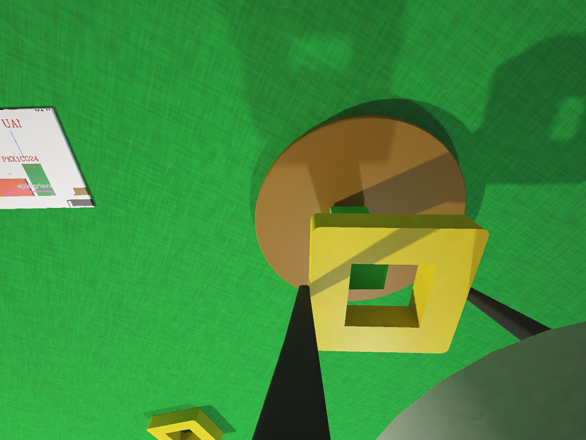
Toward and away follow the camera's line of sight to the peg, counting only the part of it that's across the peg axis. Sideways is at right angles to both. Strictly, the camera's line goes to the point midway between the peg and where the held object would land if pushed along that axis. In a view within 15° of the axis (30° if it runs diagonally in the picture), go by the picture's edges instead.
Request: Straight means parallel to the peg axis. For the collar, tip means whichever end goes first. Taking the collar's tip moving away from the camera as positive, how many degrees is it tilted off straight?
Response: 4°
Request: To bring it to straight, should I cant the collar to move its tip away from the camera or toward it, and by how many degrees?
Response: Tip toward the camera, 4°
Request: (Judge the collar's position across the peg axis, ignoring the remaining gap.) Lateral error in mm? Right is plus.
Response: 5.3 mm
